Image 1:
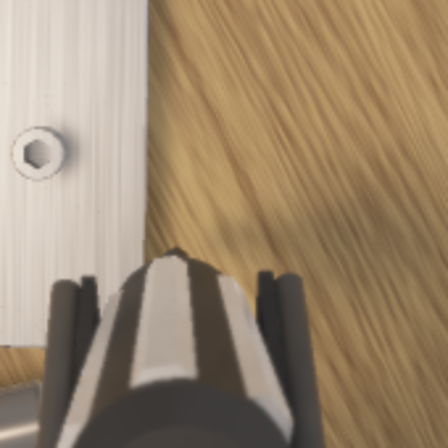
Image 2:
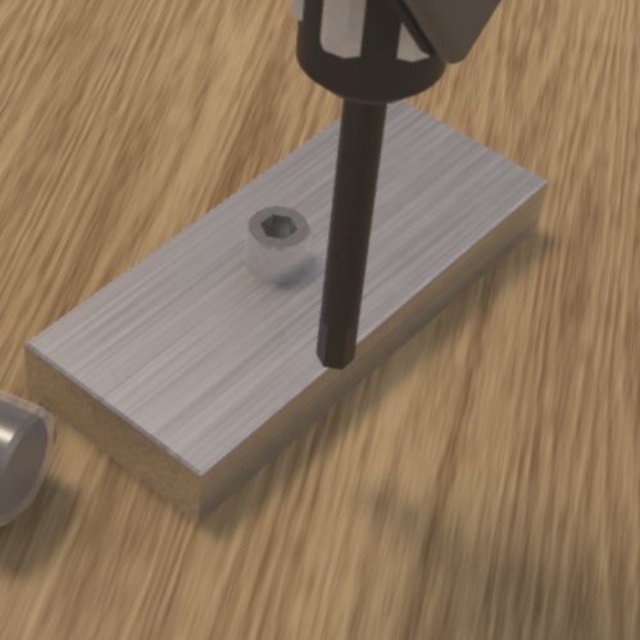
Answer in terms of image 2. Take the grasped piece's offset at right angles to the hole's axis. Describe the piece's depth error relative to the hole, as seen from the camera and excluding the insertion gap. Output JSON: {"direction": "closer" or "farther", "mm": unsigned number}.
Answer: {"direction": "closer", "mm": 36.4}
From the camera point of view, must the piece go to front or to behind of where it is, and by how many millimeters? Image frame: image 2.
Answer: To behind, 36.4 mm
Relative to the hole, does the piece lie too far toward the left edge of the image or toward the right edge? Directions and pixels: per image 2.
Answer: It lies too far toward the right edge.
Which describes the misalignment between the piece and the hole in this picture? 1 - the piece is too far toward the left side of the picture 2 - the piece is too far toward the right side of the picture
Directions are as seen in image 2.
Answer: 2
